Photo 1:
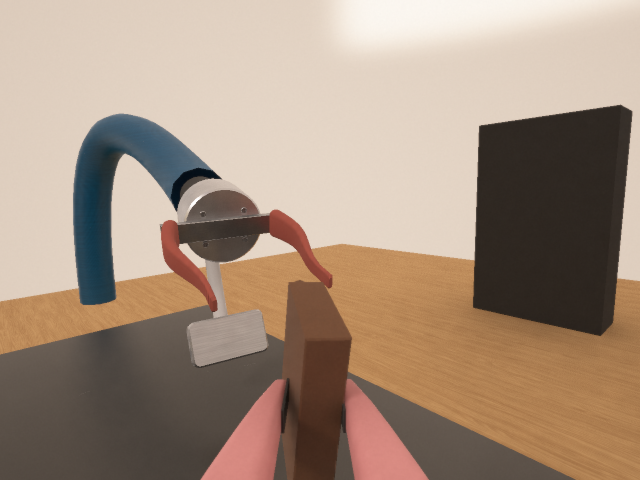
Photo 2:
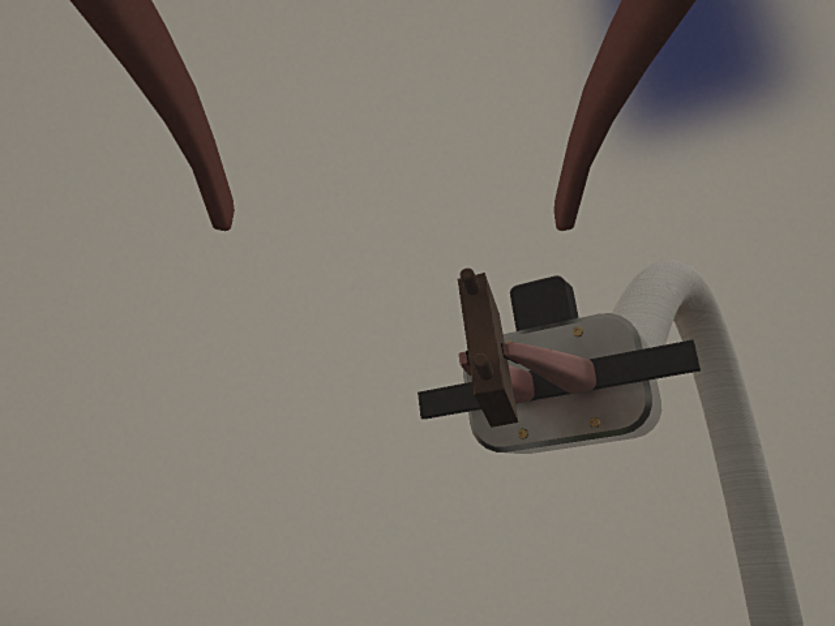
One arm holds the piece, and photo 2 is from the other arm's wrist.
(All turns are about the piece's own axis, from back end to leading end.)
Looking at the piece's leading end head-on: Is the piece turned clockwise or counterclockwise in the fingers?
counterclockwise
